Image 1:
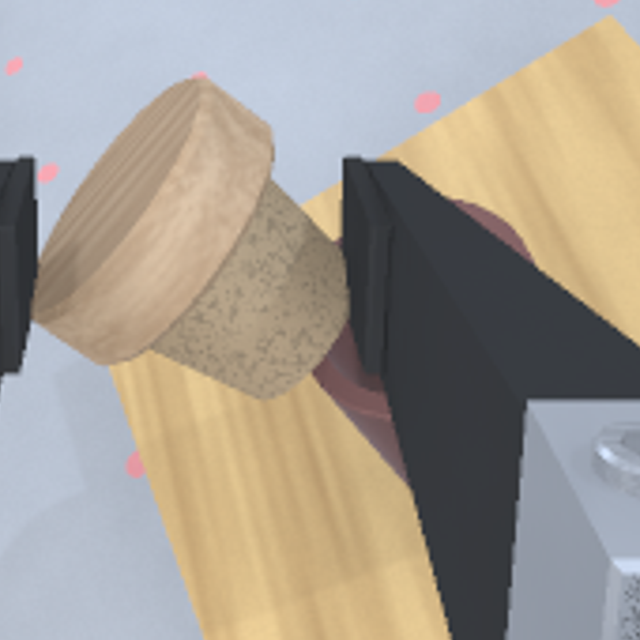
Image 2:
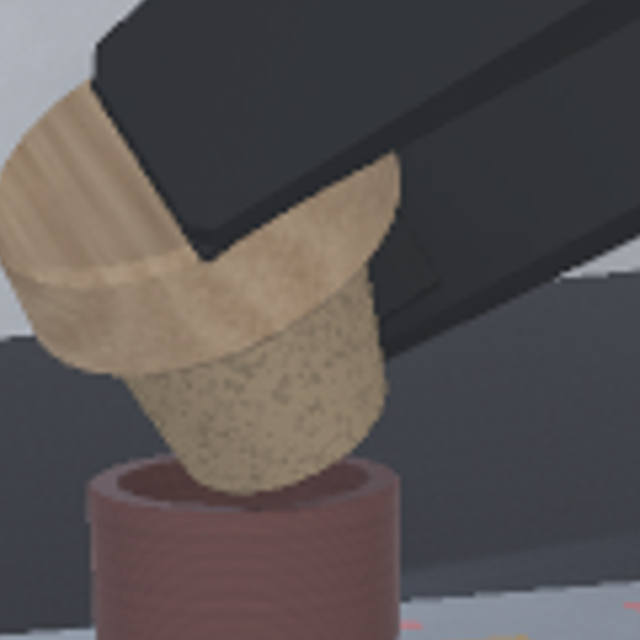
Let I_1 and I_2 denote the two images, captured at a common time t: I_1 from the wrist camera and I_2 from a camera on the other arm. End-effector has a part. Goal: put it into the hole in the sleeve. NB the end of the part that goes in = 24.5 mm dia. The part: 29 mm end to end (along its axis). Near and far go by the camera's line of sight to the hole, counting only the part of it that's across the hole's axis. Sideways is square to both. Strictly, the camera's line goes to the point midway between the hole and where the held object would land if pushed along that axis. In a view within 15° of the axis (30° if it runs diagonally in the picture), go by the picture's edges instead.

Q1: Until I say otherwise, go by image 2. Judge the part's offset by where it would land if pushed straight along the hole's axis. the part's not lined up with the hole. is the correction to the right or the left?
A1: to the left
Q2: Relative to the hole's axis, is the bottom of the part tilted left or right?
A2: right
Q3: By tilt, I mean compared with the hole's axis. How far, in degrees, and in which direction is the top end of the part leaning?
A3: 18° to the left
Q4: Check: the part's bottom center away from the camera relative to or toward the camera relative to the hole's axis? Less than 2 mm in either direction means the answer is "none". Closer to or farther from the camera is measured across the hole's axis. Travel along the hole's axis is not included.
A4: toward
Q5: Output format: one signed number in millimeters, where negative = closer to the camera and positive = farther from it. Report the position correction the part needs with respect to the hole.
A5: 12
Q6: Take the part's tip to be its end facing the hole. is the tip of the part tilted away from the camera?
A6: yes
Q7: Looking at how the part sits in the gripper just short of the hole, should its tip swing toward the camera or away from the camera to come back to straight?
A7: Its tip should swing 26° toward the camera.
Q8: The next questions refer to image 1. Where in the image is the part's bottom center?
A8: (300, 327)
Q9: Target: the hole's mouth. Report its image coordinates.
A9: (412, 301)
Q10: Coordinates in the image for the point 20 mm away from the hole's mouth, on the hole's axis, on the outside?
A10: (353, 216)
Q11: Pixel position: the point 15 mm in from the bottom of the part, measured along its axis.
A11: (204, 258)
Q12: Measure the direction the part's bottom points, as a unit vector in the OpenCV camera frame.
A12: [0.78, 0.58, 0.24]
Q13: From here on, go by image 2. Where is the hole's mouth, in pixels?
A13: (243, 478)
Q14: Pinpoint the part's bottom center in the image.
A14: (282, 417)
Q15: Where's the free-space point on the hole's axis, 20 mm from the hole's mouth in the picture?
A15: (238, 261)
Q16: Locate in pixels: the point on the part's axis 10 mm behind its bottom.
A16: (245, 327)
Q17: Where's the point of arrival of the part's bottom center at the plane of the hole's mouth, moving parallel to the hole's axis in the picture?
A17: (283, 504)
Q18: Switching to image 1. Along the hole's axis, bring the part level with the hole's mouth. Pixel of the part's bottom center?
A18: (325, 356)
